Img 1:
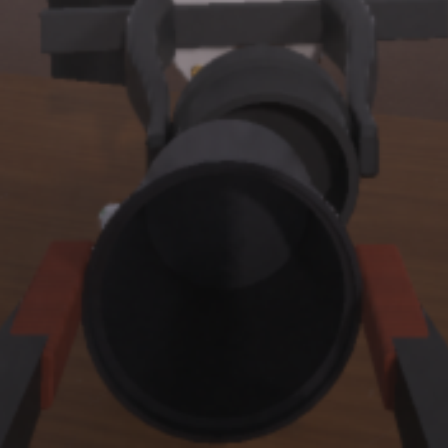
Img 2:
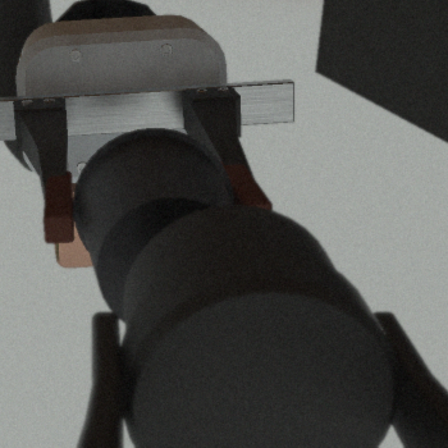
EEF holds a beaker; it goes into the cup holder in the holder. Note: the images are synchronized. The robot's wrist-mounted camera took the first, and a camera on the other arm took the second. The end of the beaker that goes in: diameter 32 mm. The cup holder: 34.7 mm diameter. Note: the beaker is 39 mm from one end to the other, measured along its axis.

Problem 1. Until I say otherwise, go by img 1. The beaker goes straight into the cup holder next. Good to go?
Not yet. Tilt the beaker's rear end 5° farther from the camera, pivoting on its leading end. Shift the beaker 8.0 mm right and 5.7 mm farther from the camera. Then slide it straight in.

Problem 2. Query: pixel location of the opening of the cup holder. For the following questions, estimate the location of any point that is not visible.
[266, 183]

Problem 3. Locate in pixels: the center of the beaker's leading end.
[227, 205]

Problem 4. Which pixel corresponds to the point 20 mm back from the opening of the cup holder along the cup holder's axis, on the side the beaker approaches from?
[271, 228]

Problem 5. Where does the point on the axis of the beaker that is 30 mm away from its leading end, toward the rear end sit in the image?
[224, 274]

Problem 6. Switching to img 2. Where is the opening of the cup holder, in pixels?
[229, 300]

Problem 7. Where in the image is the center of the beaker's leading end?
[172, 269]

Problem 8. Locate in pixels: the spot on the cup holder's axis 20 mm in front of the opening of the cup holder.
[213, 248]

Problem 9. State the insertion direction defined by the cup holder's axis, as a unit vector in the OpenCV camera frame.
[0.00, 0.32, -0.95]

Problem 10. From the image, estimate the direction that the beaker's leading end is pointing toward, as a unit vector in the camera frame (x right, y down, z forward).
[0.02, 0.23, -0.97]

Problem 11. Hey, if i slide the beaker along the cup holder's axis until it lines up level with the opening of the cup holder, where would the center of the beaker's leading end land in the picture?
[183, 325]

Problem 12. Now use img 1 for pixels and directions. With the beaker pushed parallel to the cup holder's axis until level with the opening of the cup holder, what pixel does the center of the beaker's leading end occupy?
[226, 160]

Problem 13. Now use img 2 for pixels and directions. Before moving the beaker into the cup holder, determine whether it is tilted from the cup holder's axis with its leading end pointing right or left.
right

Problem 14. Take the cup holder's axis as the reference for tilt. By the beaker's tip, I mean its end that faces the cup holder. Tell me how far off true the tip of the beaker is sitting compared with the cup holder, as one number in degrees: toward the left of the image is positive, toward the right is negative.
-3°

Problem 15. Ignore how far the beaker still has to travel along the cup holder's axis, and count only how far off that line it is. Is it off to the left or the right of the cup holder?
left

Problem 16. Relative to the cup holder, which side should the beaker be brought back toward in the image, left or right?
Right
